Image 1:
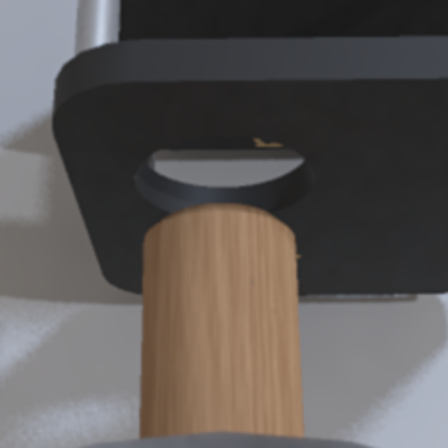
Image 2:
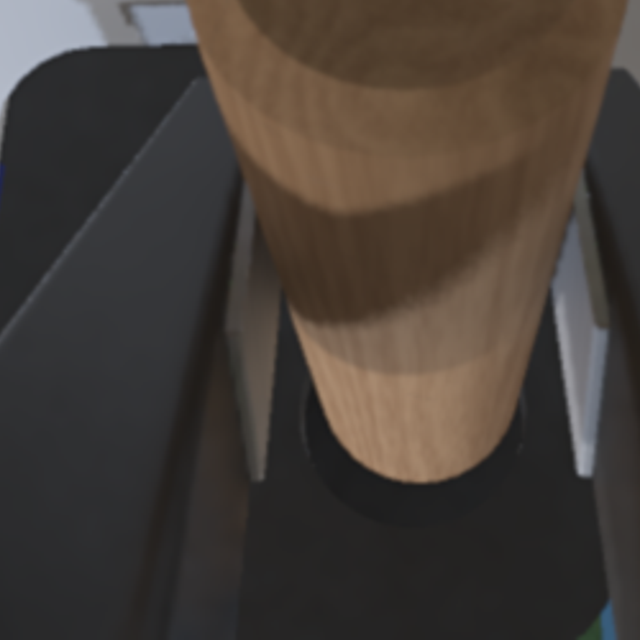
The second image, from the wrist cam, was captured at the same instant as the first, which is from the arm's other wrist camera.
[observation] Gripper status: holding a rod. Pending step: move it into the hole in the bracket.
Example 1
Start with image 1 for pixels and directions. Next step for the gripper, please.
It's lined up and straight, so slide it straight in.

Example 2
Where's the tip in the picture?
(219, 229)

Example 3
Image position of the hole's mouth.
(224, 182)

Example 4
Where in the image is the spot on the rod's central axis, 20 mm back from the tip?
(221, 378)

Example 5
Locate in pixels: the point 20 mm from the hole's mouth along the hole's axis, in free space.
(226, 326)

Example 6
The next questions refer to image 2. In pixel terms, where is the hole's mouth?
(412, 407)

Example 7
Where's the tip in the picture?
(419, 383)

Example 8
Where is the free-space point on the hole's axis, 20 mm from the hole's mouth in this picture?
(410, 360)

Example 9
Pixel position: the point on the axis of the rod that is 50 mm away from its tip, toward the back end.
(413, 207)

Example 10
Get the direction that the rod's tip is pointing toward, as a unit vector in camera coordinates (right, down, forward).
[0.03, 0.48, 0.87]

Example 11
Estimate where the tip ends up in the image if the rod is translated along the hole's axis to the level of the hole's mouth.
(419, 397)

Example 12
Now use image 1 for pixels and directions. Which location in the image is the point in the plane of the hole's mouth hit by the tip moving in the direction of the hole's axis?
(218, 186)

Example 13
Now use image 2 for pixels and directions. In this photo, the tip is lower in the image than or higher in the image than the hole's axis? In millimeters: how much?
higher, 1.1 mm
